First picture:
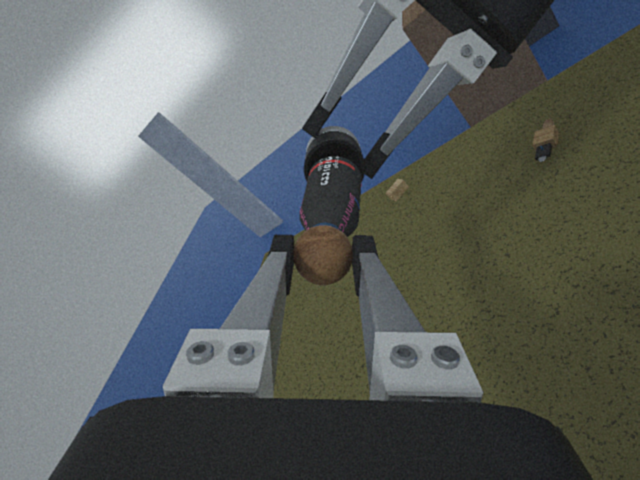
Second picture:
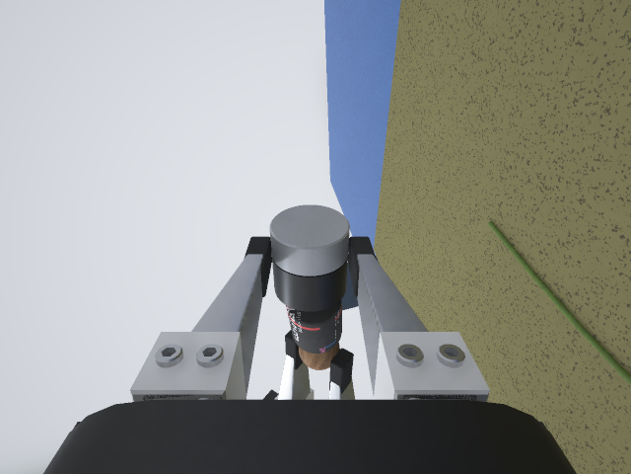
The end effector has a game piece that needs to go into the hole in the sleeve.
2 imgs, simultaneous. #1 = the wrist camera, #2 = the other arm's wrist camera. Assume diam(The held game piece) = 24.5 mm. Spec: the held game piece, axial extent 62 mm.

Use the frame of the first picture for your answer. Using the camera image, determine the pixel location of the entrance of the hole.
[334, 169]
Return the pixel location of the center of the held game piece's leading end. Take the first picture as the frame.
[335, 179]
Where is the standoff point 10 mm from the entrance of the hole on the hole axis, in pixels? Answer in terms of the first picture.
[334, 176]
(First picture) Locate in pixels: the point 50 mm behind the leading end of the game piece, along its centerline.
[323, 253]
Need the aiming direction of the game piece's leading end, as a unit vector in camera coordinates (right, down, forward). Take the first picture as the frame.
[0.13, -0.66, 0.74]
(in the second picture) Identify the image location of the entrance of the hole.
[310, 286]
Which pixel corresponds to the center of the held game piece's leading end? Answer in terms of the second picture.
[313, 298]
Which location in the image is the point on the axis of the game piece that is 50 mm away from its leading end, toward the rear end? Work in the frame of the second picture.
[319, 347]
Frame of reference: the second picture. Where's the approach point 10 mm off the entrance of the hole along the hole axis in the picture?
[310, 303]
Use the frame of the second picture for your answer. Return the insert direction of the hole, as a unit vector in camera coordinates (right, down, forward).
[-0.01, -0.82, -0.57]
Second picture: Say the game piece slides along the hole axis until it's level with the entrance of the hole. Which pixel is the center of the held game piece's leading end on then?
[313, 283]
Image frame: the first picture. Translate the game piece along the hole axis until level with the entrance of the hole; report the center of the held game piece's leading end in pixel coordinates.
[334, 173]
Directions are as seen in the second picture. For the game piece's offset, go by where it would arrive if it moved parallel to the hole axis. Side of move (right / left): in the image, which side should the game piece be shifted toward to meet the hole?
Left
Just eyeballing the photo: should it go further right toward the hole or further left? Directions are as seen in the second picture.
It should go further left.
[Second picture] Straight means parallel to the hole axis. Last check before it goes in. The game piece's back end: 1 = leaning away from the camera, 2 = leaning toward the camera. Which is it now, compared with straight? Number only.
1
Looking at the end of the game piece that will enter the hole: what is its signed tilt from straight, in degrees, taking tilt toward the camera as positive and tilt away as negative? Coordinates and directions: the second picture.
15°
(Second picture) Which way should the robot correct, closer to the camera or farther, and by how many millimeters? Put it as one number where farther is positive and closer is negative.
-1.4 mm
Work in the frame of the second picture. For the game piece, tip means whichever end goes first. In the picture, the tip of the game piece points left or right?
left
